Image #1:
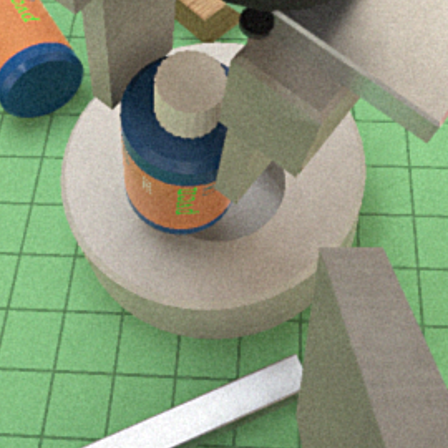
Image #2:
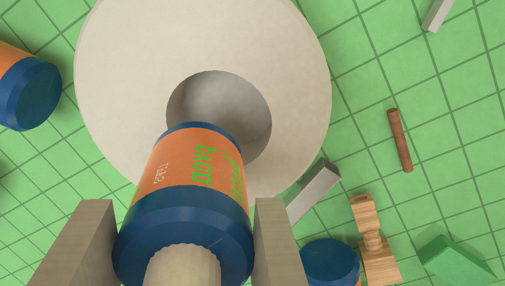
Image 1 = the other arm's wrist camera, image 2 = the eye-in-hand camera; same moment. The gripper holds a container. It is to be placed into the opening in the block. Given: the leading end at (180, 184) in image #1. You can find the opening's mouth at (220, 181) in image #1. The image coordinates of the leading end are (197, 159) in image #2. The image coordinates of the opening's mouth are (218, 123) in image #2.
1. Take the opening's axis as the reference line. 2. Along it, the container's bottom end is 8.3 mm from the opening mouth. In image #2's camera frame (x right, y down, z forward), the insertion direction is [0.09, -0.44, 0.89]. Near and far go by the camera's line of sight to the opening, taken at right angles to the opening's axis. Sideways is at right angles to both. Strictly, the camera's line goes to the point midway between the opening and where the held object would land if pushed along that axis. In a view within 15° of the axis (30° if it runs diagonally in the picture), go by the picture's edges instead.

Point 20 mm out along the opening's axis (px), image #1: (216, 146)
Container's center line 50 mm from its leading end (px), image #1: (189, 100)
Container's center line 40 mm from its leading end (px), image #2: (187, 246)
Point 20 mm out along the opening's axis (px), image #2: (205, 150)
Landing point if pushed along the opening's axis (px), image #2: (203, 148)
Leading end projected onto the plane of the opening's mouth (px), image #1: (183, 197)
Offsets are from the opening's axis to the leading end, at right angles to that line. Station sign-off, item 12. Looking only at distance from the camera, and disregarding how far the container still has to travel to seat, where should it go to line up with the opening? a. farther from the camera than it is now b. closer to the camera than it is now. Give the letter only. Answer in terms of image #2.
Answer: b
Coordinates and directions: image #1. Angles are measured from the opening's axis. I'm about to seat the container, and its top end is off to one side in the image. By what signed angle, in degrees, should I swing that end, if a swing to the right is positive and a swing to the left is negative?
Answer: -7°
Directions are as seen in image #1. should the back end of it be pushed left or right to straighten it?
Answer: left
